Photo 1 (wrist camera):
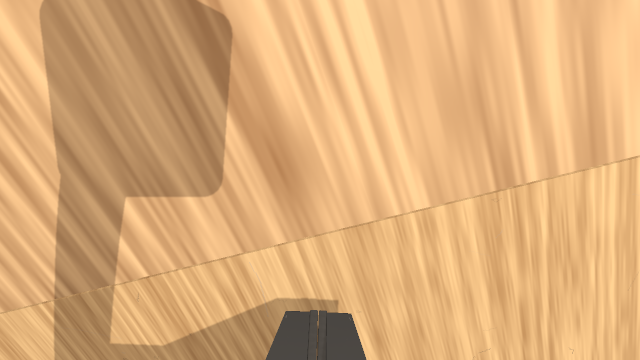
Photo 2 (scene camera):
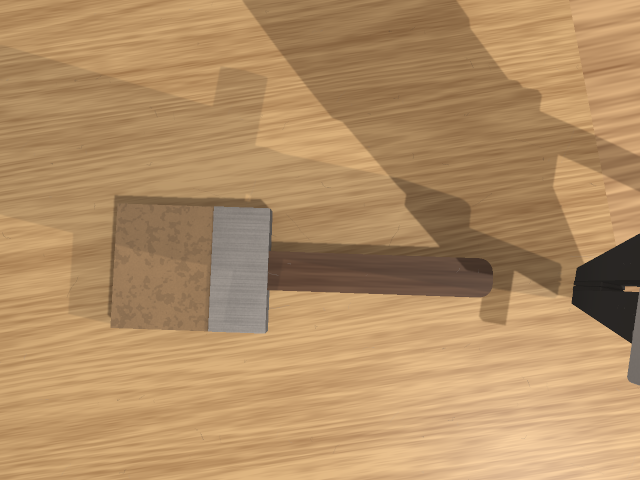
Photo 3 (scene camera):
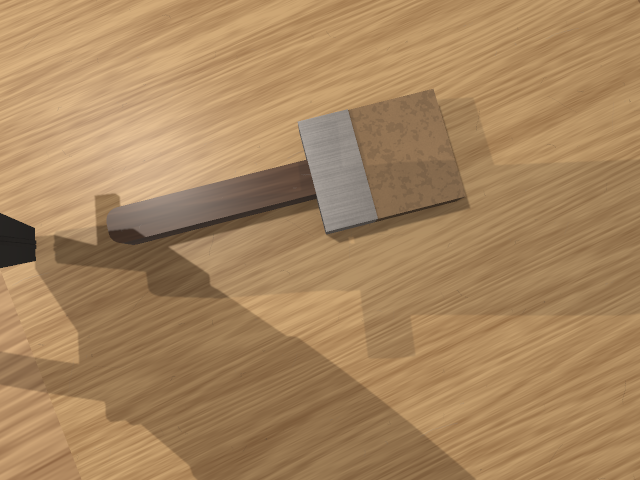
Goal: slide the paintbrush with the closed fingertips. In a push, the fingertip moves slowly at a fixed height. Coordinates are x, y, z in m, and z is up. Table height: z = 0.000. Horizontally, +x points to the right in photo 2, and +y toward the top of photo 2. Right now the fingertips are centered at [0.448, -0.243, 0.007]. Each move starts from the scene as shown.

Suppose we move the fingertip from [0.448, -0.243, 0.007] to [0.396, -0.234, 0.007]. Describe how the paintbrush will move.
It slides along with almost no turn.

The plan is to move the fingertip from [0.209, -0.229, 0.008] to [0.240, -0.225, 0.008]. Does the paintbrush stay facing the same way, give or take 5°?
Yes

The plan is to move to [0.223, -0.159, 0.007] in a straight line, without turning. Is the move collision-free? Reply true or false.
false

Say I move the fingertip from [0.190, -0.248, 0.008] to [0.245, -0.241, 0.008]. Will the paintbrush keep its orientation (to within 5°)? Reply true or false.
true

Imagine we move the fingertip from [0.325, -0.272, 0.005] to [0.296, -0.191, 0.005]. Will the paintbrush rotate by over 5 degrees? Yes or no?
Yes

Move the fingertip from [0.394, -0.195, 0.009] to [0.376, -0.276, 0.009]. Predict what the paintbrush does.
It slides, and turns clockwise by about 25° (seen from above).
